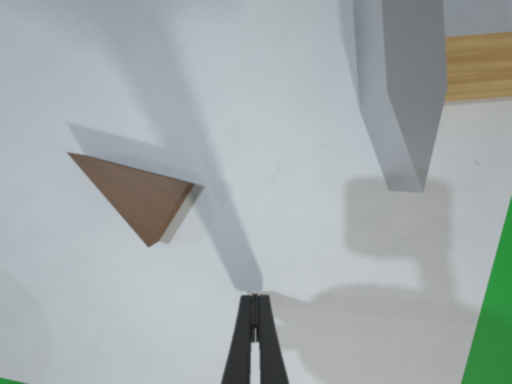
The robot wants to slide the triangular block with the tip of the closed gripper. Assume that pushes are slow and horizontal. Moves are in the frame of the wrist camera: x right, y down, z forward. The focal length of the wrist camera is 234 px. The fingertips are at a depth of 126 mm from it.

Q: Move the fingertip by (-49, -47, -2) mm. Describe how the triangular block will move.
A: It slides along with almost no turn.

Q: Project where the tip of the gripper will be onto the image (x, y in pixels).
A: (163, 213)
